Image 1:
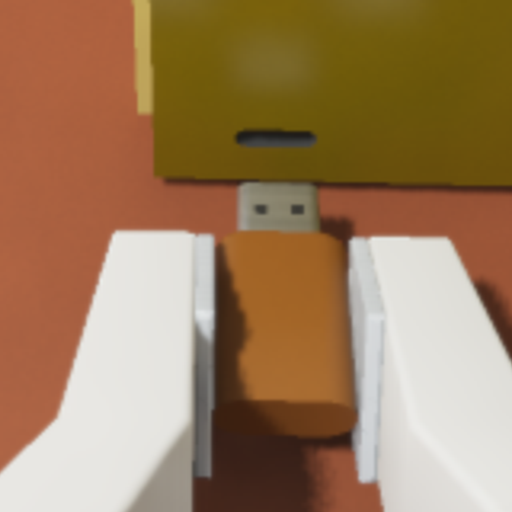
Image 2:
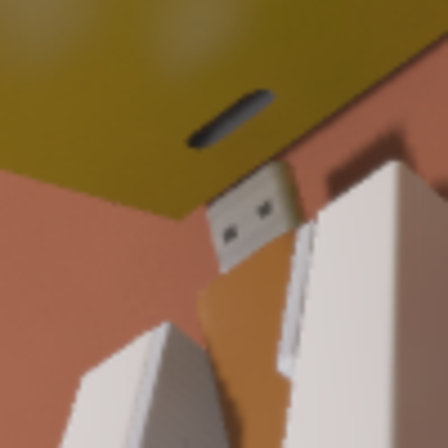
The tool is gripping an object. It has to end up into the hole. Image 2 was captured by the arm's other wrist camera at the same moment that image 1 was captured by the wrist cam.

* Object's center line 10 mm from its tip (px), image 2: (279, 304)
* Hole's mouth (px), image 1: (275, 138)
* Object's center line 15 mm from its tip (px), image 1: (281, 324)
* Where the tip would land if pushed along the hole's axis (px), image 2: (230, 119)
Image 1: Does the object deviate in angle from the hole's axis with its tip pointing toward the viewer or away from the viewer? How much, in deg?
0.0 degrees
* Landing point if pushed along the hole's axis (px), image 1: (276, 138)
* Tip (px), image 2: (248, 187)
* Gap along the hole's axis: 6.2 mm
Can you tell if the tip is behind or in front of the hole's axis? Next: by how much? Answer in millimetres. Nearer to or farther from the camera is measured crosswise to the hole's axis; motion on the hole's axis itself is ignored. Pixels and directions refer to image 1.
0.0 mm
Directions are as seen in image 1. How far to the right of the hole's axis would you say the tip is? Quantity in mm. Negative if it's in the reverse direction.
+0.1
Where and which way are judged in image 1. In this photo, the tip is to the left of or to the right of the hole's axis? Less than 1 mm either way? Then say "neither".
neither
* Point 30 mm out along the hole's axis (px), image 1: (283, 415)
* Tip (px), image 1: (277, 188)
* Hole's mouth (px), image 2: (229, 119)
